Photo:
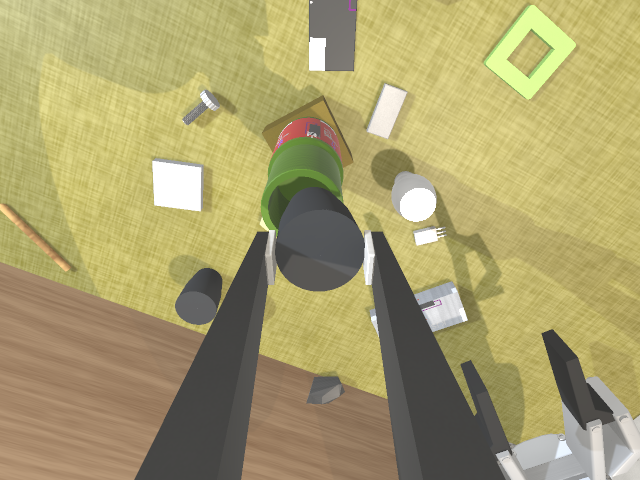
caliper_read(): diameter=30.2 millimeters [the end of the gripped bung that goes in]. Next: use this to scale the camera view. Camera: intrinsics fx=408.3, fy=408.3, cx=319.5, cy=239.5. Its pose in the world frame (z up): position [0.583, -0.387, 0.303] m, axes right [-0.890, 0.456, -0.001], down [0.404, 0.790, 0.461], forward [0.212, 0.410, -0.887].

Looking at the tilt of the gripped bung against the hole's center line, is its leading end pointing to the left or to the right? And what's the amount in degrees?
Left, 4°

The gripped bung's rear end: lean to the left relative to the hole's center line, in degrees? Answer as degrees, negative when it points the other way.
-4

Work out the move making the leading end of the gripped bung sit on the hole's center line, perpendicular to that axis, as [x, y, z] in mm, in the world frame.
[4.4, -3.0, 0.0]

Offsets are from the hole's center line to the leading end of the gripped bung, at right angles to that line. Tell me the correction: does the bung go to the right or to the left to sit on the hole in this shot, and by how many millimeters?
To the left, 5.3 millimeters

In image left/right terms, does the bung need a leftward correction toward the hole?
Yes

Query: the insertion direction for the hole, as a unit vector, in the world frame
[0.00, 0.00, -1.00]

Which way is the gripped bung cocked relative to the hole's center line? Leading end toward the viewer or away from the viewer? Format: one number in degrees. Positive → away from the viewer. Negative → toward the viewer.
4

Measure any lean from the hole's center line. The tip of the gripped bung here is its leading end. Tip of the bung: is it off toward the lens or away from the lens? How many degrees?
Away from the lens, 4°

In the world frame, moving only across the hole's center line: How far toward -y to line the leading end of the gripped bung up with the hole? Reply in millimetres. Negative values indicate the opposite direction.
3.0

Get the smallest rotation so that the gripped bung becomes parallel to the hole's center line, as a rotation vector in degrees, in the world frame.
[-1, 5, 0]

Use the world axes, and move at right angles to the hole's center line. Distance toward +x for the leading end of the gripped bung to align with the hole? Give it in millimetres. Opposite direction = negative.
4.4
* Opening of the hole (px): x=302, y=209
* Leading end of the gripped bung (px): x=314, y=212
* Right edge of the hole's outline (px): x=336, y=211
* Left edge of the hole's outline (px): x=268, y=207
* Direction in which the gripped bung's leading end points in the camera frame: [-0.07, -0.40, 0.91]
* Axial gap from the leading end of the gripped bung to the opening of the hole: 2.3 mm
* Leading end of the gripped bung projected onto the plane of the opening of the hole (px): x=314, y=210
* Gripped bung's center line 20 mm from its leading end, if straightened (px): x=313, y=232
